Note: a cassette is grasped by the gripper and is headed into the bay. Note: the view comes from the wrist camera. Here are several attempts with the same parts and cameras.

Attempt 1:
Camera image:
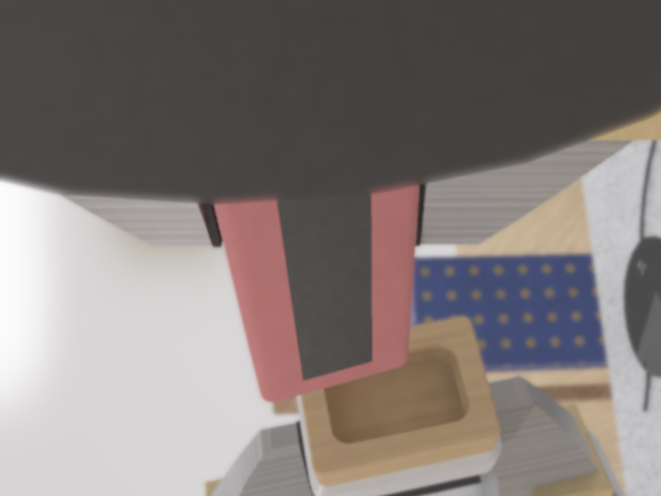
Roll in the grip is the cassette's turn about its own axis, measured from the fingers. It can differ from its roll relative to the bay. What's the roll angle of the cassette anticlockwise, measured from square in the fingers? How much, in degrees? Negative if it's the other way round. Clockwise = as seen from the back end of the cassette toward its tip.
17.2
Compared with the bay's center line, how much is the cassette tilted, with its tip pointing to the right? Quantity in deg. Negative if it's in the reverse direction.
-2.3
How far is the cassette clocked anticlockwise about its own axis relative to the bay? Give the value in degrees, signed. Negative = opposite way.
6.3

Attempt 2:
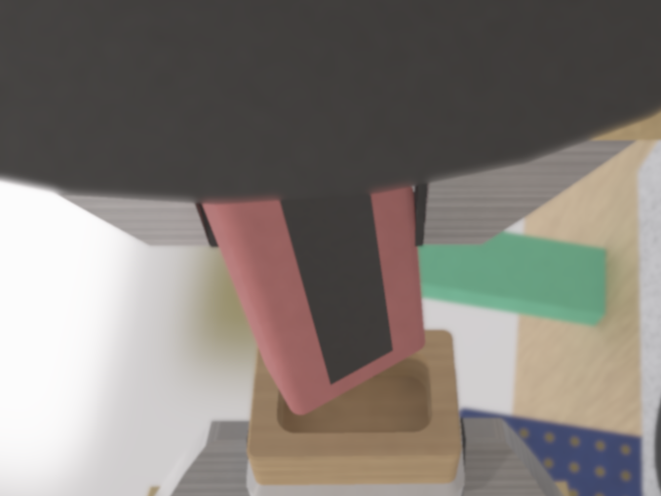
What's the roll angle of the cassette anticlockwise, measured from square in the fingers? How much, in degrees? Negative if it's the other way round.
29.6
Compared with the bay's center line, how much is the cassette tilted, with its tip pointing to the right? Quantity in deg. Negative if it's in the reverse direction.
5.2
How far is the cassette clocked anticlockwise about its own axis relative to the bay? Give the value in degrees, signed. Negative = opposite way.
29.6

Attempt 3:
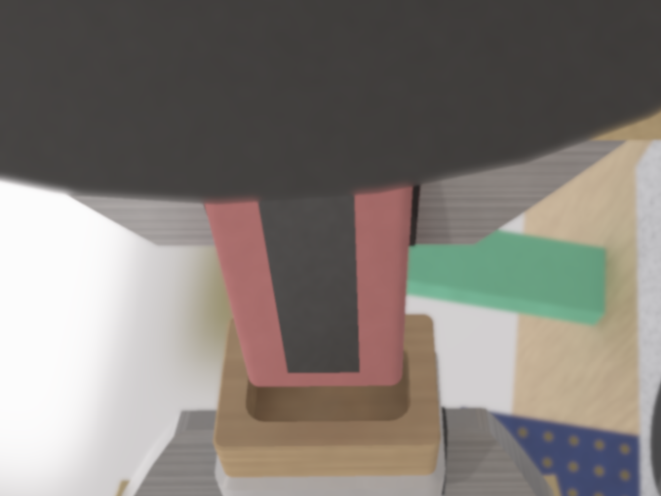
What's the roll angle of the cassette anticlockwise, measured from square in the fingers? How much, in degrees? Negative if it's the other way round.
0.0
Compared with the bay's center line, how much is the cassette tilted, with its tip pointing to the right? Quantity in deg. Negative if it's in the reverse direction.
0.0
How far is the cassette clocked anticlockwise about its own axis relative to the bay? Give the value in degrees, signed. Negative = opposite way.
0.0
